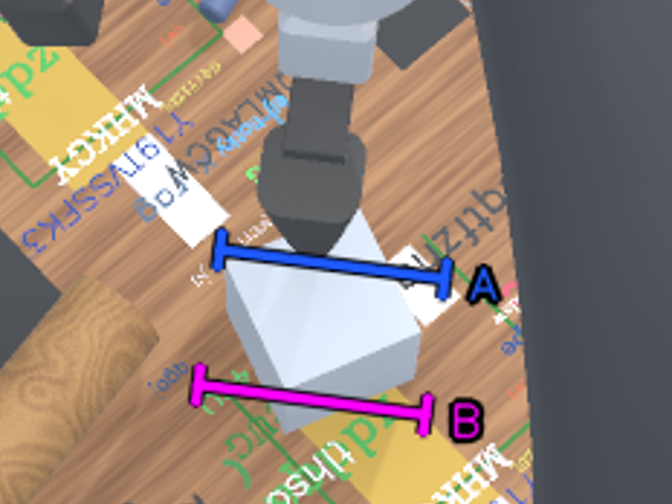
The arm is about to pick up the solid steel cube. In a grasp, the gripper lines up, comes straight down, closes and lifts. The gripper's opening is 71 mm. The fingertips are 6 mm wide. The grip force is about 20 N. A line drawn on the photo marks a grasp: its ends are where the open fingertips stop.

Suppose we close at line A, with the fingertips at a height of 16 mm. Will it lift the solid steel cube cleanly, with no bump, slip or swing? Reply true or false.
false
